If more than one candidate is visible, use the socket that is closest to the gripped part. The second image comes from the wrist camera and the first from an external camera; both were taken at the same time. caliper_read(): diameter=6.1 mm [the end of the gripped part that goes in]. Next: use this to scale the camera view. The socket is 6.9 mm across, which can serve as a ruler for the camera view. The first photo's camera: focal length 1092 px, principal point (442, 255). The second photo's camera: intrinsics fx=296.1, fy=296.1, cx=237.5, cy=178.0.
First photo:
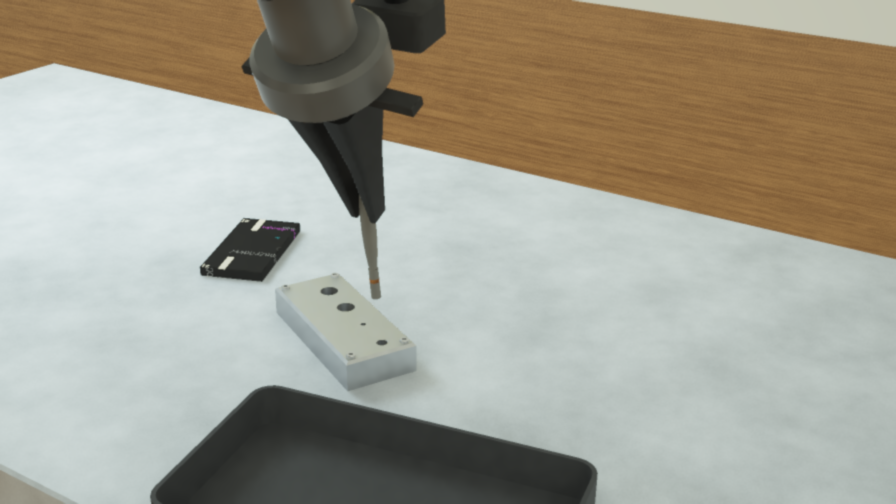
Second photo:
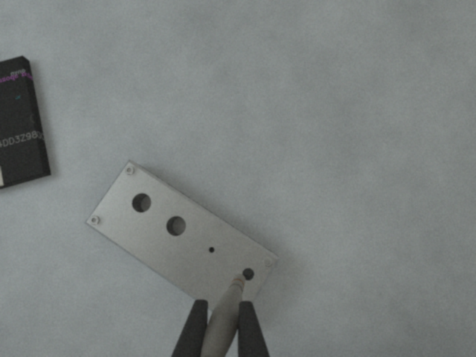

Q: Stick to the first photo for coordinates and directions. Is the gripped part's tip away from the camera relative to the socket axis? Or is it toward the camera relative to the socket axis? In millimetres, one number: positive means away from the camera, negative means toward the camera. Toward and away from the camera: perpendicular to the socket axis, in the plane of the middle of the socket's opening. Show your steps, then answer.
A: Leading end at (376, 297), socket at (381, 342)
Gap along the axis ≈ 28.7 mm
Pushed straight in, it lands at (377, 338)
Its miss has a component of 3.5 px away from the camera
Scale that way ≈ 0.84 px/mm
Offset = 3.5 / 0.84 = 4.2 mm
=> 4.2
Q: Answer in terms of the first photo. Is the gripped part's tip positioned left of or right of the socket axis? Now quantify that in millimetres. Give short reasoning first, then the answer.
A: Leading end at (376, 297), socket at (381, 342)
Gap along the axis ≈ 28.7 mm
Pushed straight in, it lands at (377, 338)
Its miss has a component of 4.7 px left
Scale that way ≈ 1.66 px/mm
Offset = 4.7 / 1.66 = 2.8 mm
=> Left, 2.8 mm
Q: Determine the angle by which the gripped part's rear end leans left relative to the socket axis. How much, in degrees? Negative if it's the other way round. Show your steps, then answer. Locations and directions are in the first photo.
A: Leading end at (376, 297)
50 mm back along its center line: (368, 220)
If it were straight, that would be at (374, 220)
The difference has a component of 6.7 px left
At about 1.75 px/mm, that's 6.7 / 1.75 = 3.8 mm
Its rear end leans asin(3.8 / 50) = 4° that way, so its leading end points right
=> 4
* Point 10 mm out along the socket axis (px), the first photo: (381, 327)
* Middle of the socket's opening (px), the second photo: (248, 274)
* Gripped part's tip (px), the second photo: (239, 280)
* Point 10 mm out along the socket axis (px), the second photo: (248, 277)
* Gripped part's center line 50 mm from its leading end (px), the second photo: (225, 317)
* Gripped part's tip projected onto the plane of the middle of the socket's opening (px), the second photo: (240, 270)
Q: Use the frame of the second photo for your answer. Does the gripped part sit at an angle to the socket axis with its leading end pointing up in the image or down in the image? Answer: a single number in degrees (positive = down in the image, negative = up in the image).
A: -2
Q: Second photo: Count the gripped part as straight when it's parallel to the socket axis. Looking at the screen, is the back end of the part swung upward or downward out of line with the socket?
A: downward
